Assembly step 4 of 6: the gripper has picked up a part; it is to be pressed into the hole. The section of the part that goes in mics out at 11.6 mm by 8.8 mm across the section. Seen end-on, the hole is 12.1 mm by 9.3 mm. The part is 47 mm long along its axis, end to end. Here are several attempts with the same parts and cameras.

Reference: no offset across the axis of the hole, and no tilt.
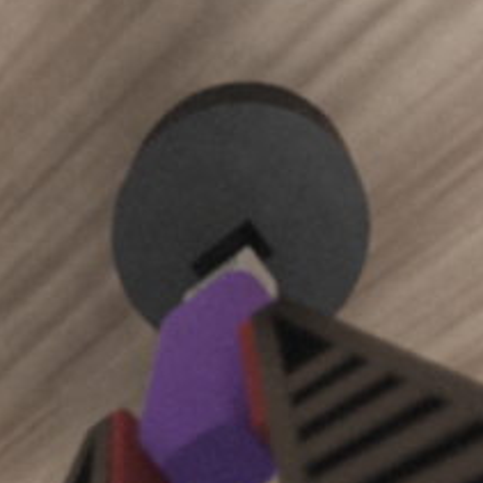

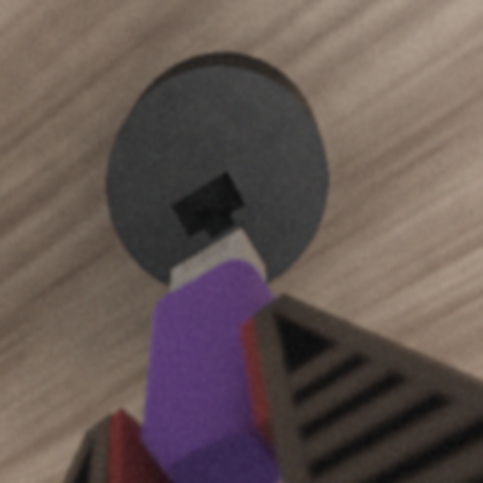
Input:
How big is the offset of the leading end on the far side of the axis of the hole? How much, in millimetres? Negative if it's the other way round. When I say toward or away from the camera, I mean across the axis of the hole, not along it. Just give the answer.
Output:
-1.9
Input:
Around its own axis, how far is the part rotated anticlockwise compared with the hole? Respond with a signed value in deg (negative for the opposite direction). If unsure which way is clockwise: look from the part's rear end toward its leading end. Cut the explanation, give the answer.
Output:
1.0
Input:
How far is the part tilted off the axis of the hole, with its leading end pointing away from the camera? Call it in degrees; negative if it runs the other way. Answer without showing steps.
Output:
-4.6
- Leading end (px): (217, 267)
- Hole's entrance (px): (208, 205)
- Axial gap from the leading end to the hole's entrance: 35.9 mm

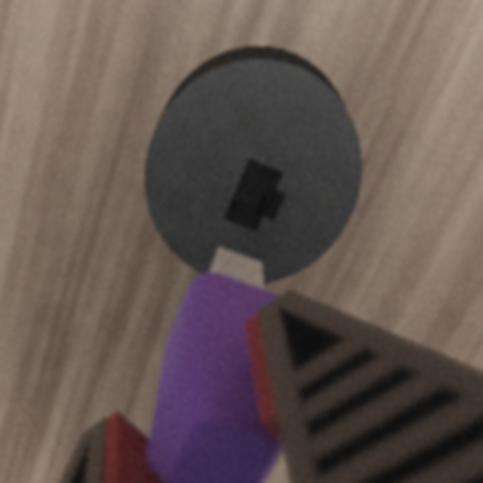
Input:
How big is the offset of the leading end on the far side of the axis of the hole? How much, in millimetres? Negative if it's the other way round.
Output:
1.8
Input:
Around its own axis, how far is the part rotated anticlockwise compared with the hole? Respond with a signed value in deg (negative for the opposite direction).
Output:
1.8
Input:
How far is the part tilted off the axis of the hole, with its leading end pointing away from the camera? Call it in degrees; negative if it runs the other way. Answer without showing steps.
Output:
0.6
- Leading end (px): (225, 290)
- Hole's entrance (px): (252, 196)
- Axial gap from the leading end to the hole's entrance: 42.2 mm
